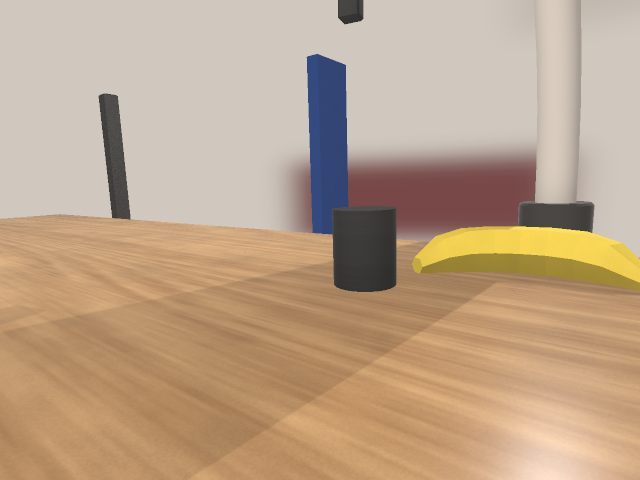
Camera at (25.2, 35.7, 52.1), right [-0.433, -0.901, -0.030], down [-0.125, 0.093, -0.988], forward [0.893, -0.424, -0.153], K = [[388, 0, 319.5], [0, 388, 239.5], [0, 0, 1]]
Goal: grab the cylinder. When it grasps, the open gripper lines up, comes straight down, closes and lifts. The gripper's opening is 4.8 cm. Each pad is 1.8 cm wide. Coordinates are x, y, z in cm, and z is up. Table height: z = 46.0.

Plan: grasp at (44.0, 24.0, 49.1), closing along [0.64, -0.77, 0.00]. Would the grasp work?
Yes
